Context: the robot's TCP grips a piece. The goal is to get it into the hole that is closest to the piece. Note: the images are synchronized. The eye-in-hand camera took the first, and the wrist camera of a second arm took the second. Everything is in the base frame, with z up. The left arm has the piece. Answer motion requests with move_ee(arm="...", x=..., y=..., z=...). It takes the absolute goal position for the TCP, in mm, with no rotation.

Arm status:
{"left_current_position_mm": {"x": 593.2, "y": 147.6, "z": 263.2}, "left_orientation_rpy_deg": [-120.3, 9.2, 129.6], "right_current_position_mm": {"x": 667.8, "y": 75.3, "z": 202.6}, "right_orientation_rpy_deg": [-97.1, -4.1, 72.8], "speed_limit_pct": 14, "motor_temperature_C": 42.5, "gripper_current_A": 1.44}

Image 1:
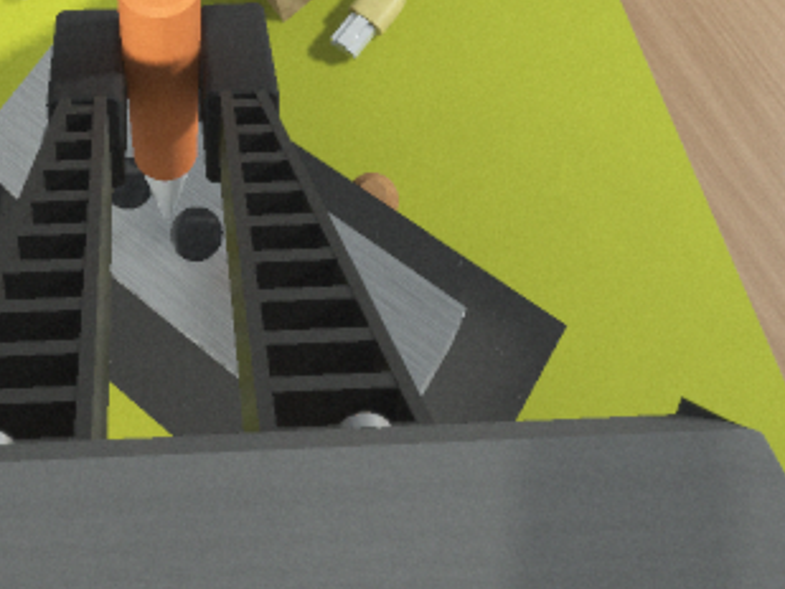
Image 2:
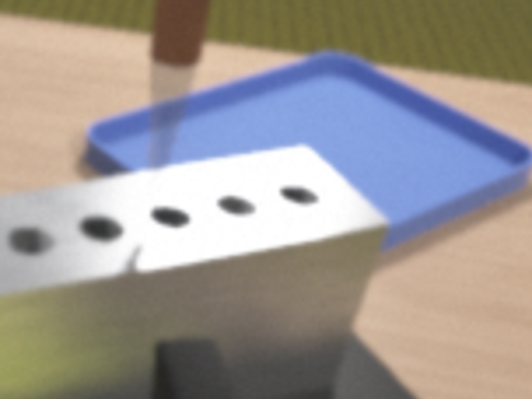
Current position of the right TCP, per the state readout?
{"x": 667.8, "y": 75.3, "z": 202.6}
